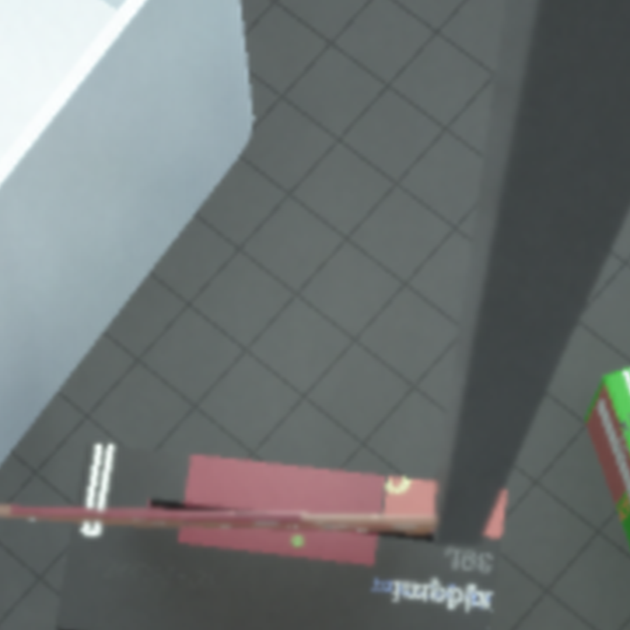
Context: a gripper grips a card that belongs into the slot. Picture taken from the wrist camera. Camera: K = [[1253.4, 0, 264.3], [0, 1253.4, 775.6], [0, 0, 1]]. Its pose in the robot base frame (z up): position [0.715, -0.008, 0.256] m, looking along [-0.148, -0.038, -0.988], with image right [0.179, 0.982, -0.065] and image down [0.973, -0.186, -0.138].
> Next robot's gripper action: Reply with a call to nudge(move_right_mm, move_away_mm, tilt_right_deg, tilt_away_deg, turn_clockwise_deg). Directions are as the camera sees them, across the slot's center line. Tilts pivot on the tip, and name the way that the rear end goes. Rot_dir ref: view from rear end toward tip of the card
nudge(5.3, 1.3, 5, 18, 5)
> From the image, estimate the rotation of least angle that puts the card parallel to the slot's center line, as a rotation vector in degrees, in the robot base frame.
[-6, -17, 0]
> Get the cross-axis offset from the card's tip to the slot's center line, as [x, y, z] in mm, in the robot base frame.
[-1.0, 5.4, 0.0]
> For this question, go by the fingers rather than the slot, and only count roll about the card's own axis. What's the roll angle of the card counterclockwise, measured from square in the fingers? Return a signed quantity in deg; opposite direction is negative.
+1.4
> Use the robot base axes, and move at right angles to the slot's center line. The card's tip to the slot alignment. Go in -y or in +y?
+y
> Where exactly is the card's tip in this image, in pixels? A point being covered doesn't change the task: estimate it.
(270, 526)
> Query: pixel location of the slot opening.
(300, 521)
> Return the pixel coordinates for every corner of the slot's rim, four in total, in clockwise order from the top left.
(156, 500), (448, 534), (447, 542), (155, 507)
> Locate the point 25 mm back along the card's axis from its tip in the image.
(253, 524)
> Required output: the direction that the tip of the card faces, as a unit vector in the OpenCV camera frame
[0.11, -0.18, 0.98]
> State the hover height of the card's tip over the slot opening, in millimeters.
3.0
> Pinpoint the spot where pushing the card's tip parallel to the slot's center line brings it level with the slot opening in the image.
(271, 532)
